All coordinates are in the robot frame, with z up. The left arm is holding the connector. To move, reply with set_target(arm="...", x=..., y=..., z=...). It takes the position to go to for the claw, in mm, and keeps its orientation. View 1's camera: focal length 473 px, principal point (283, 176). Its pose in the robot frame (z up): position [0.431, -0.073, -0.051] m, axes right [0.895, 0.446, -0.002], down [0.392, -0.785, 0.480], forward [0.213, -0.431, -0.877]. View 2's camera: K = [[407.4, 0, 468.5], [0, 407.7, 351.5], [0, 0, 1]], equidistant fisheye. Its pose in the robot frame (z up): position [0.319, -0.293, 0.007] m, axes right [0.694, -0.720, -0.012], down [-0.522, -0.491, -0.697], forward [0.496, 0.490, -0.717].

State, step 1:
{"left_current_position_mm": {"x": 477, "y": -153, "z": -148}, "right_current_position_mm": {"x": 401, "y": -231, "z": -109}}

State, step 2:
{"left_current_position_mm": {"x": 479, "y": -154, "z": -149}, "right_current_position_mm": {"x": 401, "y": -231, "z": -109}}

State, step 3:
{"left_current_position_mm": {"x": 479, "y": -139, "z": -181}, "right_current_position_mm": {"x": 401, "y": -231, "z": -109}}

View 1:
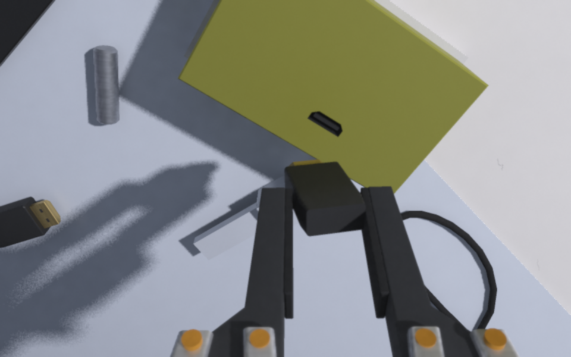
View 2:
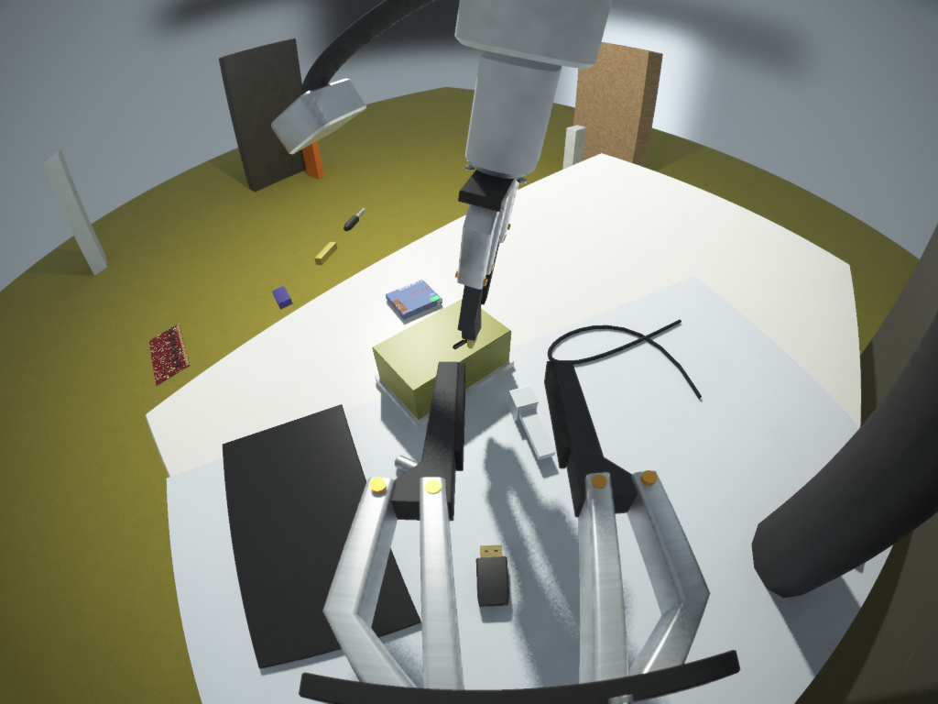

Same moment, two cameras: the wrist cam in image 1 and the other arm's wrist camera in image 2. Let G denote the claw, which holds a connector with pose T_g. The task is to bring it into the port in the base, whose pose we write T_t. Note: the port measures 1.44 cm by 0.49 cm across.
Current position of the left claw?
{"x": 479, "y": -139, "z": -181}
